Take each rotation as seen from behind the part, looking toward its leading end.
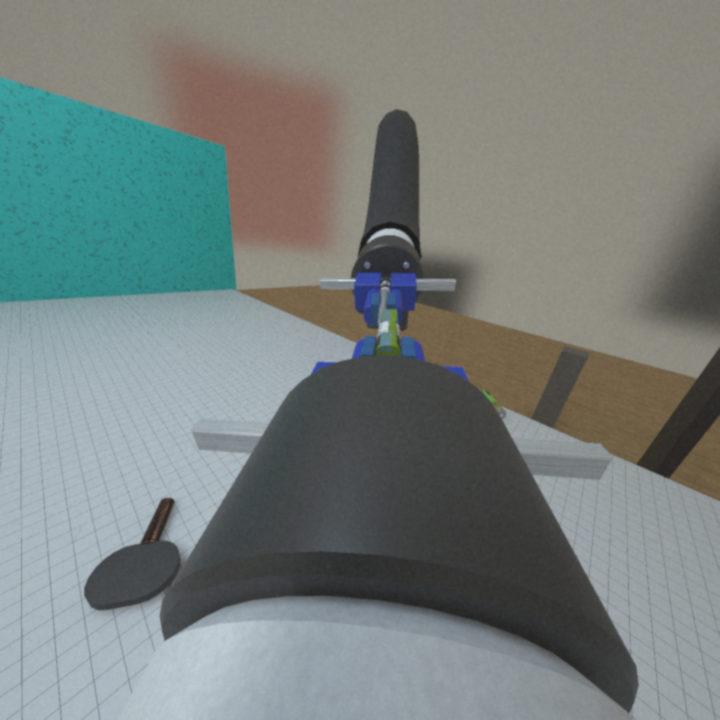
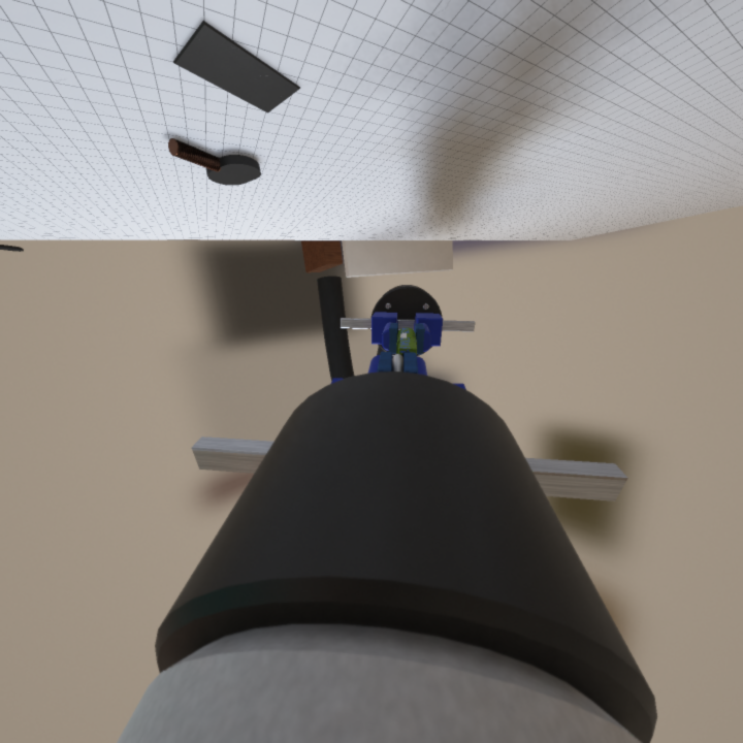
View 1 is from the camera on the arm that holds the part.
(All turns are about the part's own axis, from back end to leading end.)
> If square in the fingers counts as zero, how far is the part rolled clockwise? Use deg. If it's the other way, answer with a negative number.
0

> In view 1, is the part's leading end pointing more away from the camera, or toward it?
away

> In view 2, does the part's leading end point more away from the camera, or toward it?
toward
